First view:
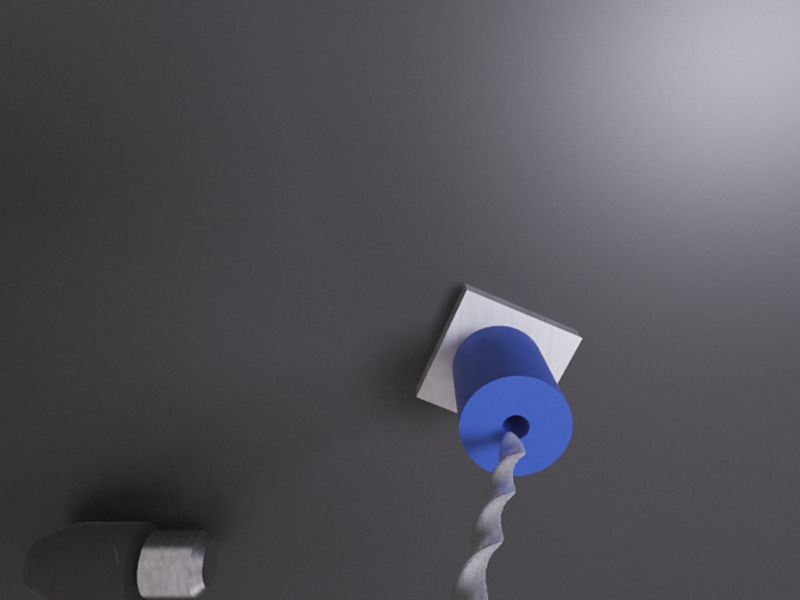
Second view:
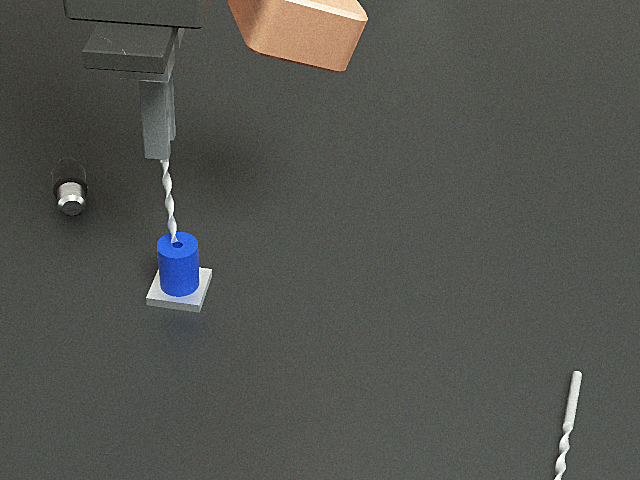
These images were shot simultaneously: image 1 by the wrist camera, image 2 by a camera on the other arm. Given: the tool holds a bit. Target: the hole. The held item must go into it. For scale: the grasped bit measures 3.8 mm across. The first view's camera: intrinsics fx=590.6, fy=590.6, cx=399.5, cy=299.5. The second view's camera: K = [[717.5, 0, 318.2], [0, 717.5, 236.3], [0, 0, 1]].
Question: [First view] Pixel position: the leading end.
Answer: [514, 441]
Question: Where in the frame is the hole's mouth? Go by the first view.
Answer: [515, 427]
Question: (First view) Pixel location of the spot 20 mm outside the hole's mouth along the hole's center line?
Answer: [541, 511]
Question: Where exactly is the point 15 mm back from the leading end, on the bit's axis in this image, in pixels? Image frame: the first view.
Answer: [496, 502]
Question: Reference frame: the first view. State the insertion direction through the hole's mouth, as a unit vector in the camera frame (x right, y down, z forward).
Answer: [0.03, -0.29, 0.96]
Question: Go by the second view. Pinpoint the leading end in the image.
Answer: [173, 241]
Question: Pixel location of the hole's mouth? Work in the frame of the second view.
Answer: [177, 244]
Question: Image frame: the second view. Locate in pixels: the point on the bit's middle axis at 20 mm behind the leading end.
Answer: [168, 196]
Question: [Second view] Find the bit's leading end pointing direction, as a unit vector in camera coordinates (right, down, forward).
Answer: [0.03, 0.91, 0.41]
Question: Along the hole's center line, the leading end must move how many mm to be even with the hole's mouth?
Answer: 1.7 mm
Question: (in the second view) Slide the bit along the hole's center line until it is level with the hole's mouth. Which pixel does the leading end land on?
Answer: [174, 244]
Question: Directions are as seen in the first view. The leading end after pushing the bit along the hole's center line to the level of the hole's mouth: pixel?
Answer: [513, 435]
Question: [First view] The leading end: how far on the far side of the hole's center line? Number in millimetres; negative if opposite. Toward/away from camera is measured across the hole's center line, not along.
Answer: 1.3
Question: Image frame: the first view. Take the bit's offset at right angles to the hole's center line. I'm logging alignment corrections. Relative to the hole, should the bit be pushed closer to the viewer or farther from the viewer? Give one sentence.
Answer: It should be pushed closer to the viewer.
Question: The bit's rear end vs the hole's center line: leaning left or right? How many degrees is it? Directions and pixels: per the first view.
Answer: 16.6 degrees left
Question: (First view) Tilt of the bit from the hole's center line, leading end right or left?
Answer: Right
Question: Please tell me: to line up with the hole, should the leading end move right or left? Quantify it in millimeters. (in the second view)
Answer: 1.4 mm right
